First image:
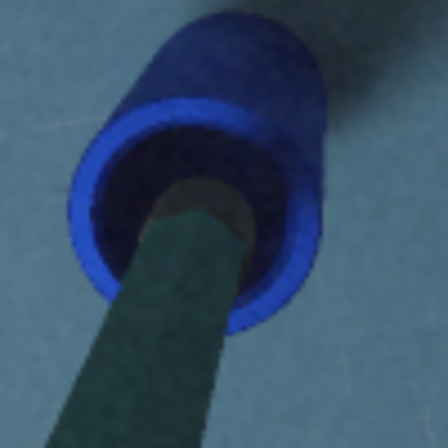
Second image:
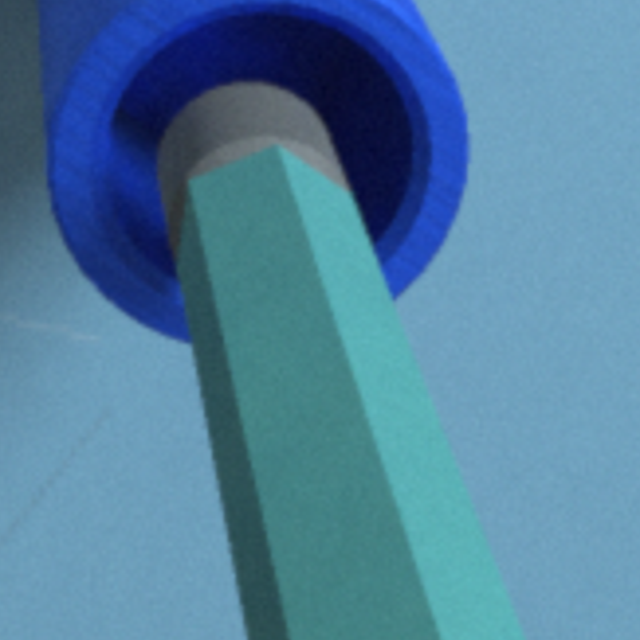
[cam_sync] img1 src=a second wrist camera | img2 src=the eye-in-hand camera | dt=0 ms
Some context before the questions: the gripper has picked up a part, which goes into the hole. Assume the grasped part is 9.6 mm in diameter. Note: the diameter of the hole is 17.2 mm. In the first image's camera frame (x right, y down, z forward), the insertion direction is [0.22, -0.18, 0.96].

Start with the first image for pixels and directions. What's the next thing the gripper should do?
It's lined up and straight, so guide it straight in.
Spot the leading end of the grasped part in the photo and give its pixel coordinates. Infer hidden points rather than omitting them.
(203, 225)
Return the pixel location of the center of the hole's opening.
(192, 218)
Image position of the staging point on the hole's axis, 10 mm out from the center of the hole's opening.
(181, 250)
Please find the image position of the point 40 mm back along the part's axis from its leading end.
(146, 395)
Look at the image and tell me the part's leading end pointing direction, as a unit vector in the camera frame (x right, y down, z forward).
[0.23, -0.19, 0.96]
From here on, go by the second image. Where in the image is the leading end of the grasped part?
(243, 159)
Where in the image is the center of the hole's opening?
(262, 164)
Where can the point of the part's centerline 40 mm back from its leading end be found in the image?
(343, 507)
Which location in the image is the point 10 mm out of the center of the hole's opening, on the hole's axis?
(282, 232)
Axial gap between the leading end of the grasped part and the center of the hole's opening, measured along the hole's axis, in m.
0.0002 m
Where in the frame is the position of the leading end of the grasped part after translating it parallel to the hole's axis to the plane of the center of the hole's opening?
(243, 158)
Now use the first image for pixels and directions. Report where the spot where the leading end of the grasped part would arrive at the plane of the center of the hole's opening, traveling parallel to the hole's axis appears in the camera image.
(203, 224)
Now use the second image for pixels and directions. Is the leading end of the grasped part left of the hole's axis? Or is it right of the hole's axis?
left
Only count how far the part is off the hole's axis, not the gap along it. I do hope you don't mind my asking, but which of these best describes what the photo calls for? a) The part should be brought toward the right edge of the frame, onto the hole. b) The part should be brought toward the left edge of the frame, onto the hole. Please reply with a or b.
a
